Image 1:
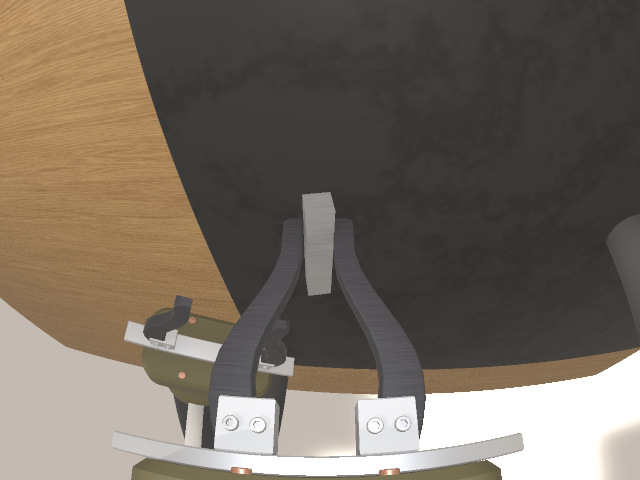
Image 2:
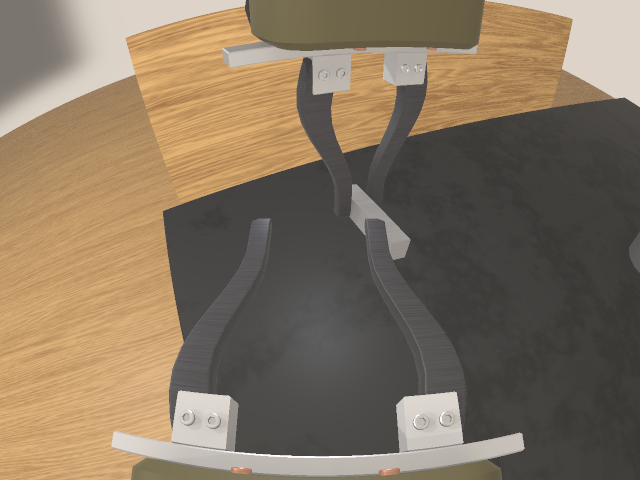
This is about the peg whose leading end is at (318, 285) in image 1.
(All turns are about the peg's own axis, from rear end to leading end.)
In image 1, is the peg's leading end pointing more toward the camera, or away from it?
Away
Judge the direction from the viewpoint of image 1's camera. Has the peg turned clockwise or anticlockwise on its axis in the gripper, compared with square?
Anticlockwise
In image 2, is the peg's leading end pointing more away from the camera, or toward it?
Toward
